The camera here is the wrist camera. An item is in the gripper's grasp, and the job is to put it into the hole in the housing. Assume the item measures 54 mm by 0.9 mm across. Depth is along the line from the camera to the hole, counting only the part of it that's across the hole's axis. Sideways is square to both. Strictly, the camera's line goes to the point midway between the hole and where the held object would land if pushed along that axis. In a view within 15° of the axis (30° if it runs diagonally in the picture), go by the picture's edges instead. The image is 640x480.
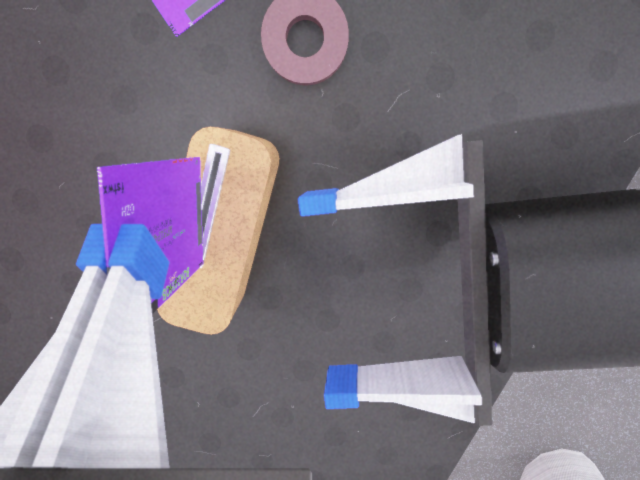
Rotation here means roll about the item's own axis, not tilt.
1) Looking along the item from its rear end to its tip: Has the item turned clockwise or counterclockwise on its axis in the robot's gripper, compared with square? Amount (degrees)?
Clockwise, 3°
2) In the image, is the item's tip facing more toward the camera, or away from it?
Away
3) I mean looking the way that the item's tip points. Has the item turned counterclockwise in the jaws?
No
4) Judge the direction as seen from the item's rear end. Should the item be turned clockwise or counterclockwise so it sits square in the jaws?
Counterclockwise
